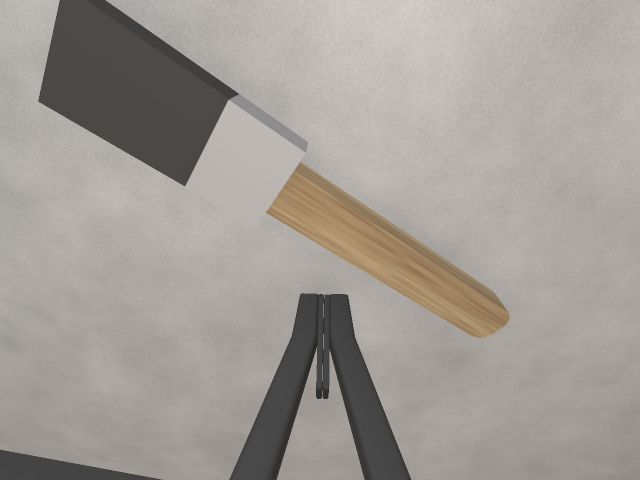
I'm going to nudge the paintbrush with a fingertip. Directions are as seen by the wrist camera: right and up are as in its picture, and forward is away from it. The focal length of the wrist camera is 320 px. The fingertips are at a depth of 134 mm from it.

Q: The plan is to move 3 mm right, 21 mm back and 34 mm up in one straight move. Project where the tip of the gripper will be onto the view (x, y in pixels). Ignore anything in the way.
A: [332, 214]

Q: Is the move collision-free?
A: No

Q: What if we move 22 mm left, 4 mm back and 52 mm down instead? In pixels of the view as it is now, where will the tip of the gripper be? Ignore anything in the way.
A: [269, 430]

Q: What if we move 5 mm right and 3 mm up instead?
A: [334, 294]
